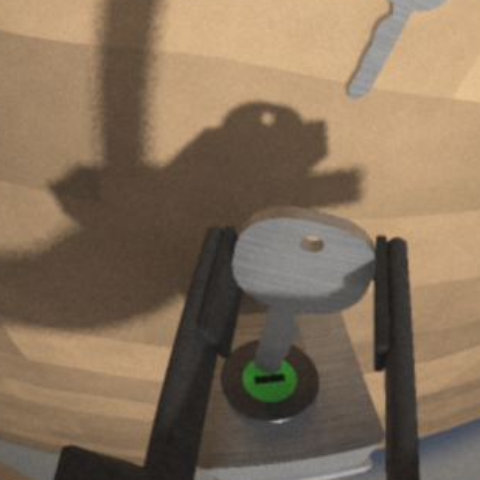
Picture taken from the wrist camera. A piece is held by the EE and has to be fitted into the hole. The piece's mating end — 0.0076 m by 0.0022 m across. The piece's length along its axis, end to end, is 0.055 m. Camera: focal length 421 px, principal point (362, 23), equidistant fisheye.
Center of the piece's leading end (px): (268, 369)
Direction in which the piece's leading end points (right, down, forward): [-0.28, 0.93, 0.22]
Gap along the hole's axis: 0.73 cm
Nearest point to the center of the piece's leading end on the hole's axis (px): (268, 370)

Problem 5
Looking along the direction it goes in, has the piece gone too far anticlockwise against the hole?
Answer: No

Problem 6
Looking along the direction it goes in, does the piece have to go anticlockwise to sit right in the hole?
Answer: Yes

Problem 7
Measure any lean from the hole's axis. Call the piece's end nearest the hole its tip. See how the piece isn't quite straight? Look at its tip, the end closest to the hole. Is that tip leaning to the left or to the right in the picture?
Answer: Left

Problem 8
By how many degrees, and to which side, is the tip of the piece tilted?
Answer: 12° to the left

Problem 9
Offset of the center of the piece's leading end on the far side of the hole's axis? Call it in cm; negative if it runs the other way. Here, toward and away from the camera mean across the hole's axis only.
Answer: 0.01

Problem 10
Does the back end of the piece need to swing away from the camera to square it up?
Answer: No

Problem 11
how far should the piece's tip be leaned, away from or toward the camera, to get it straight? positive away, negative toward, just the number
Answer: +6°
